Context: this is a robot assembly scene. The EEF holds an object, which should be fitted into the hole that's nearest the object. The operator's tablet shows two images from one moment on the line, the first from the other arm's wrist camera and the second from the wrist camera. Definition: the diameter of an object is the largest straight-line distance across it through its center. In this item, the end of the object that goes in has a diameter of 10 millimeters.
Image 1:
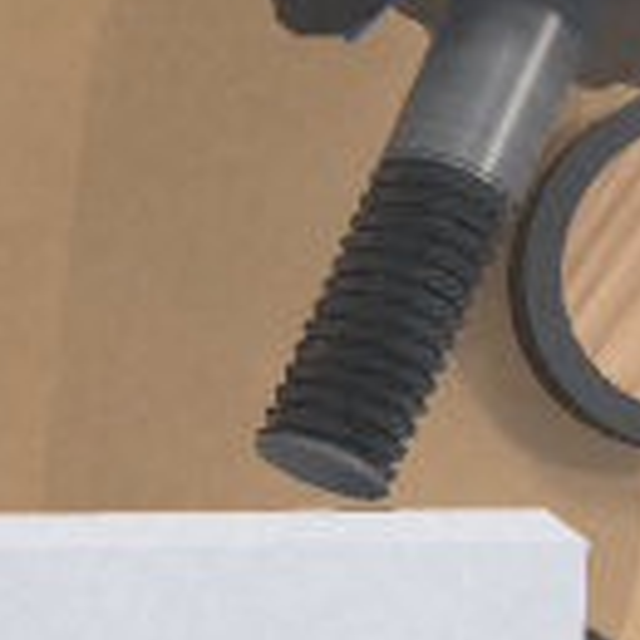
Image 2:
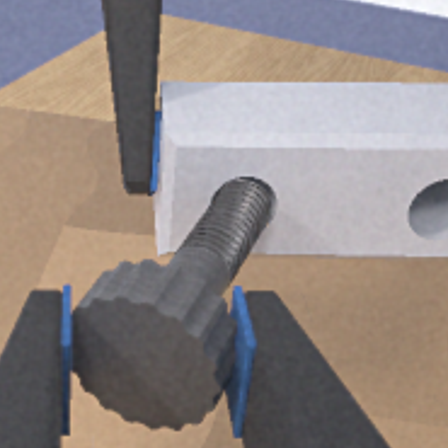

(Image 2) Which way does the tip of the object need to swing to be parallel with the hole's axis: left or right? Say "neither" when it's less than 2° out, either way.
left
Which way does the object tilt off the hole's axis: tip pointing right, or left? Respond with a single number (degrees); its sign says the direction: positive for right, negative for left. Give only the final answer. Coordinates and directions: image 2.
+26.0
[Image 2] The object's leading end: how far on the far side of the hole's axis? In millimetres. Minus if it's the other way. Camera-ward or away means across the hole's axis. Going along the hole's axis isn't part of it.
-2
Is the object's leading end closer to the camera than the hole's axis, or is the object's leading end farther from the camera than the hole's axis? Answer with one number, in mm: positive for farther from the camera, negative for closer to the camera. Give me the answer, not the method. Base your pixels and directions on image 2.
-2
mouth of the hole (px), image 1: [309, 511]
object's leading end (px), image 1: [318, 472]
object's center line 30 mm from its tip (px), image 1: [499, 65]
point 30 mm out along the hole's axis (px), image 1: [317, 56]
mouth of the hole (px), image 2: [243, 207]
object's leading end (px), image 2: [245, 203]
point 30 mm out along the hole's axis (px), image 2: [265, 300]
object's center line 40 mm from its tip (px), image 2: [150, 347]
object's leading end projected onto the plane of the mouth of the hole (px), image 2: [243, 196]
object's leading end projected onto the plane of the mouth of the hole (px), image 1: [318, 512]
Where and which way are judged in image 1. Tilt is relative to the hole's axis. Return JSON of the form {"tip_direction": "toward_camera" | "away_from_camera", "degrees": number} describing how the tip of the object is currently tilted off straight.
{"tip_direction": "toward_camera", "degrees": 13.8}
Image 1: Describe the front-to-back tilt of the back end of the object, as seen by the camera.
Leaning away from the camera
